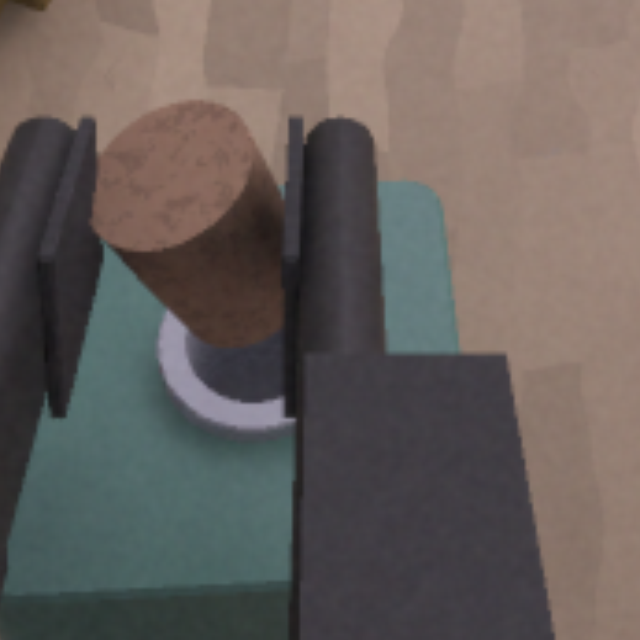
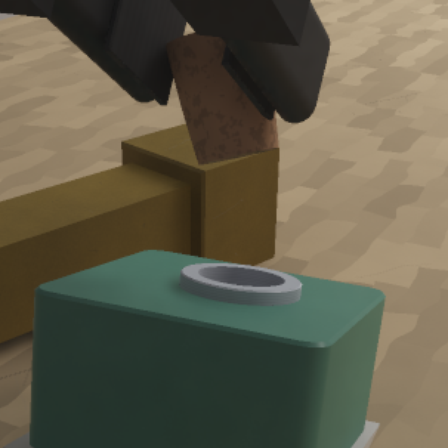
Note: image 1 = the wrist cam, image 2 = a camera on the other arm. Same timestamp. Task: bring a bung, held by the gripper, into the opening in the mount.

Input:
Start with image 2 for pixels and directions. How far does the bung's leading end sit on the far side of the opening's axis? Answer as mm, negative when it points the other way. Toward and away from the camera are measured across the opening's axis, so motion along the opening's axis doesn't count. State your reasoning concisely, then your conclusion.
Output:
Image 2: leading end at (238, 156), opening at (241, 276)
Image 1: leading end at (245, 285), opening at (256, 338)
Let g be the gap along the axis, d the offset away from image 2's camera, and s the offset to the right in image 2
s ≈ -3.7 mm
In image 2 it looks 27.2 mm out along the axis: 0.98 g + 0.2 d = 27.2
In image 1 it looks 7.1 mm out along the axis: 0.52 g + 0.82 d + 0.24 s = 7.1
Solving: g = 29.6 mm, d = -9.0 mm
So: -9.0

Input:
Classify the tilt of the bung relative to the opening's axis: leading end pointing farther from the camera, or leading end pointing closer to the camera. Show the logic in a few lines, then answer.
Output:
If it were straight, the bung would be seen about 85° from end-on
It's seen about 92° from end-on
Its rear end leans 92 - 85 = 7° farther from the camera, so its leading end points closer to the camera
So: closer

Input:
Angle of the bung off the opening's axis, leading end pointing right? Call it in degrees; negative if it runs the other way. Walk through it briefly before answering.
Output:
Leading end at (238, 156)
20 mm back along its center line: (220, 66)
If it were straight, that would be at (248, 64)
The difference has a component of 27.3 px left
At about 4.43 px/mm, that's 27.3 / 4.43 = 6.2 mm
Its rear end leans asin(6.2 / 20) = 18° that way, so its leading end points right
So: +18
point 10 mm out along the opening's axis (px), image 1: (254, 302)
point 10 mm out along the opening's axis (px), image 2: (245, 236)
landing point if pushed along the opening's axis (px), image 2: (225, 282)
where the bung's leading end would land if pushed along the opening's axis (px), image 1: (251, 395)
